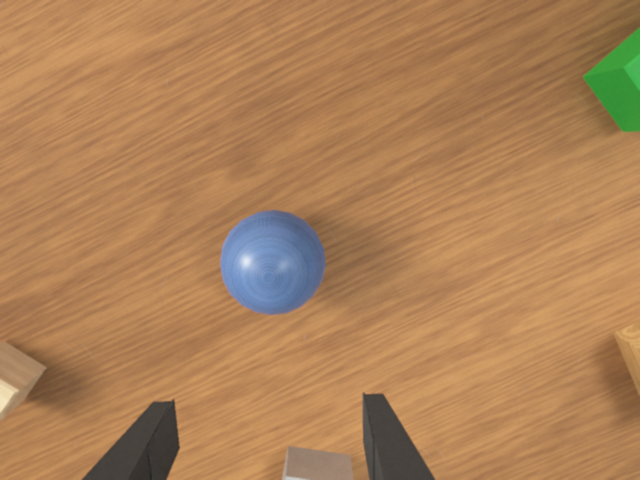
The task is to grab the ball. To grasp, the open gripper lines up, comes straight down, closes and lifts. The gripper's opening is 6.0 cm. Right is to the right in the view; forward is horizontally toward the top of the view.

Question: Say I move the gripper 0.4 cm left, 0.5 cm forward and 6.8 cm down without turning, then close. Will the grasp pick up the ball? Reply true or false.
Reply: false

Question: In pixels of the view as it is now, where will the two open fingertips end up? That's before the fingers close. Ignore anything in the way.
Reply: (210, 324) and (338, 320)

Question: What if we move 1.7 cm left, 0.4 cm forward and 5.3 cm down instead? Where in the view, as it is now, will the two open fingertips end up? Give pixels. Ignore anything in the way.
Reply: (172, 341) and (310, 336)

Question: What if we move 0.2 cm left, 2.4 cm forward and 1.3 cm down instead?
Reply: (177, 336) and (353, 330)

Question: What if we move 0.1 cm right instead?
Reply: (182, 423) and (367, 417)

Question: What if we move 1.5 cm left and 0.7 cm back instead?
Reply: (131, 444) and (315, 437)

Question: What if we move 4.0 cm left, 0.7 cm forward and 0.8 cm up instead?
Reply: (33, 420) and (233, 413)

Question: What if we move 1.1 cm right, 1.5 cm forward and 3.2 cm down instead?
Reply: (227, 337) and (382, 331)
